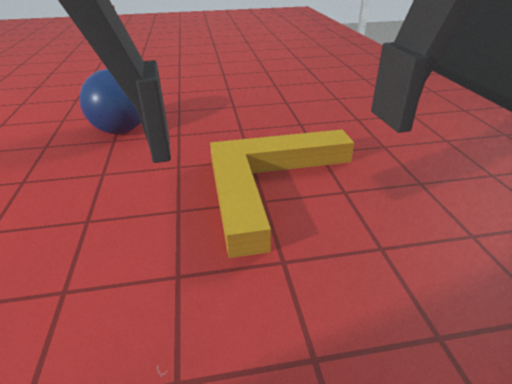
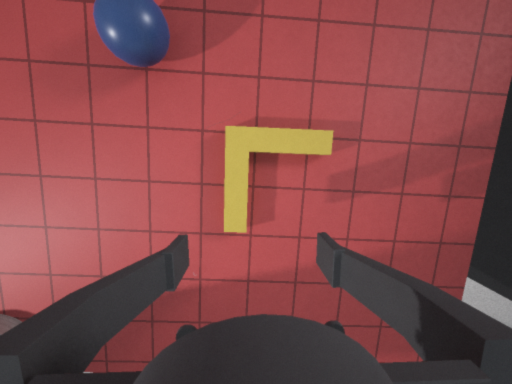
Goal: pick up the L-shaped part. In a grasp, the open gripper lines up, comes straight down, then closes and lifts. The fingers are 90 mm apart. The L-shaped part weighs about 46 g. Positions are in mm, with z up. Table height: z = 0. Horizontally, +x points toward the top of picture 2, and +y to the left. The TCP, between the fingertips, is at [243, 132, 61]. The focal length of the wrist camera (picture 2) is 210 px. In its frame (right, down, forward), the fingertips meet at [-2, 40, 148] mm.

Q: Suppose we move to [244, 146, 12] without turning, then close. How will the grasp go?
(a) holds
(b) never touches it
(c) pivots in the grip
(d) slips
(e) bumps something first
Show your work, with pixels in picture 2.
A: Open fingertips: [189, 226] and [286, 225]
Their height above the table: 12 mm
Way in: clear.
The fingers overlap it by 3 mm from their tips.
Width at the pads: 20 mm
Once gripped, the pads press on it head-on.
Weight: about 46 g
Center of mass: [259, 163], 60 mm horizontally from the middle of where it's gripped
The pads can hold that.
Answer: a

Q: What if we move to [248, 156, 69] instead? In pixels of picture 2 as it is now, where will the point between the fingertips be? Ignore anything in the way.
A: [217, 247]

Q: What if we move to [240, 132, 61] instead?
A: [253, 252]
